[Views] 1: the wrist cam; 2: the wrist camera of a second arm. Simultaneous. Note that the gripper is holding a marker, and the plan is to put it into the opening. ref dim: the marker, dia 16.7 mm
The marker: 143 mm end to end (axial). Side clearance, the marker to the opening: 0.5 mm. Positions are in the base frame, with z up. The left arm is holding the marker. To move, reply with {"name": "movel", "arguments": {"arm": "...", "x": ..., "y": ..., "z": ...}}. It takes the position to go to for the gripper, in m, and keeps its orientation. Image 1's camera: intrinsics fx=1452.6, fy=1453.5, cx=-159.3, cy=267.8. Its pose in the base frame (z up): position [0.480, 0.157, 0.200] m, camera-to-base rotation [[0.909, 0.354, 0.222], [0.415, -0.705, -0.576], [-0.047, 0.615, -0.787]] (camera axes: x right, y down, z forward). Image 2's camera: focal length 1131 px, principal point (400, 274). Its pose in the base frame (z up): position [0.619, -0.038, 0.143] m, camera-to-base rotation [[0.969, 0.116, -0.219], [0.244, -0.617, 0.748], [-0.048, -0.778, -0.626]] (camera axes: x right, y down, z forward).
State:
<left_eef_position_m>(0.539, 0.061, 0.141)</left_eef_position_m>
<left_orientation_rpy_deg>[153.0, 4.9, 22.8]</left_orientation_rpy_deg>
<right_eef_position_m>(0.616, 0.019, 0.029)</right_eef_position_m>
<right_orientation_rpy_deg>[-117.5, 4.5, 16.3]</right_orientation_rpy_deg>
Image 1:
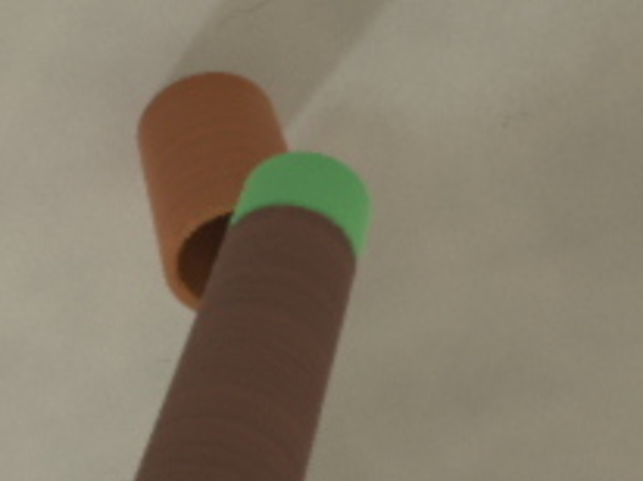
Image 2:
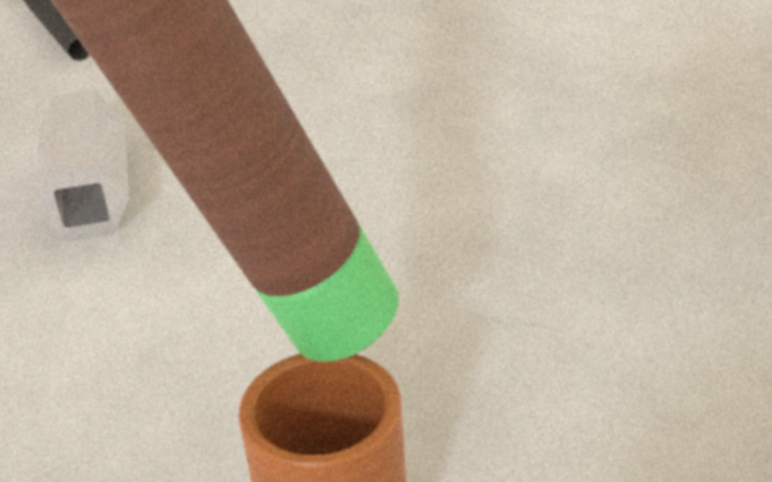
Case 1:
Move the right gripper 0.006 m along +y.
{"name": "movel", "arguments": {"arm": "right", "x": 0.616, "y": 0.025, "z": 0.029}}
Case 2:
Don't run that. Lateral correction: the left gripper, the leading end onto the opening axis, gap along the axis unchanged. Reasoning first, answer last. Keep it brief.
Now at (0.539, 0.061, 0.141)
Move by (0.000, -0.014, 0.000)
x: 0.539 + 0.000 = 0.539
y: 0.061 - 0.014 = 0.047
z: 0.141 + 0.000 = 0.141
Answer: {"name": "movel", "arguments": {"arm": "left", "x": 0.539, "y": 0.047, "z": 0.141}}
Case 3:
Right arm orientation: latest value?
[-117.5, 4.5, 16.3]
